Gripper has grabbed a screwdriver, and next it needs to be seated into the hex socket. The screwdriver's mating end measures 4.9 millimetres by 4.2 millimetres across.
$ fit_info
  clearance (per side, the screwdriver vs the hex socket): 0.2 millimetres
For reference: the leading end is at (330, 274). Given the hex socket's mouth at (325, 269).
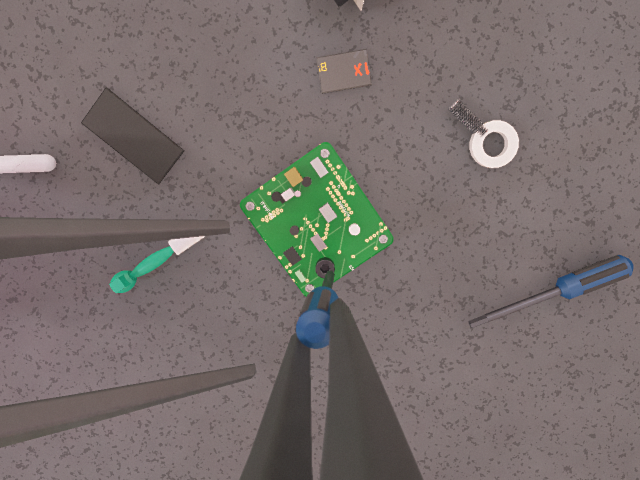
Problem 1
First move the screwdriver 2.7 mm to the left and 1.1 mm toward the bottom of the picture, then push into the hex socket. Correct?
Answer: Not yet. Swing the screwdriver's tail end 4 deg to the right and 4 deg toward the bottom of the picture, pivoting on its leading end. Then make that move, and push it straight in.
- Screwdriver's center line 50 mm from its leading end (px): (323, 298)
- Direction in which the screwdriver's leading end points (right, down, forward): [0.07, -0.12, 0.99]
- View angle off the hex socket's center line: 15 deg
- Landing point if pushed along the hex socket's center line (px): (329, 267)
